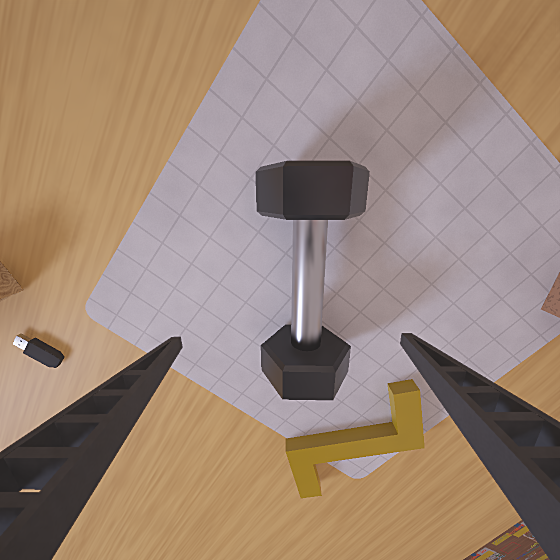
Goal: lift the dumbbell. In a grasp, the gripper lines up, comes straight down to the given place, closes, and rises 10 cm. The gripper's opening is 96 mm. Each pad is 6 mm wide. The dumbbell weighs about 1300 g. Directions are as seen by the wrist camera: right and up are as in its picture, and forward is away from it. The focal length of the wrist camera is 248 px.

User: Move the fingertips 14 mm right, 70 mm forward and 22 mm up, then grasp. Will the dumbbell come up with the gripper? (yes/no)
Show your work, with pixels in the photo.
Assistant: Open fingertips: (238, 287) and (371, 284)
Their height above the table: 38 mm
Way in: clear.
The fingers overlap it by 6 mm from their tips.
They meet a corner or a slope.
That's too steep for friction to hold.
Answer: no
